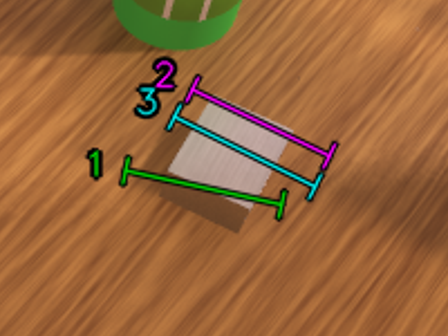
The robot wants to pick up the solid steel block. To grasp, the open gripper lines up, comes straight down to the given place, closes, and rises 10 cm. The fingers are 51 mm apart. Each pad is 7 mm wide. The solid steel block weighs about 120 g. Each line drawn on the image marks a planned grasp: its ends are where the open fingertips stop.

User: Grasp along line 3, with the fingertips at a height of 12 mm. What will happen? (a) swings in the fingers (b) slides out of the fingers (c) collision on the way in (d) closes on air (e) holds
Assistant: e
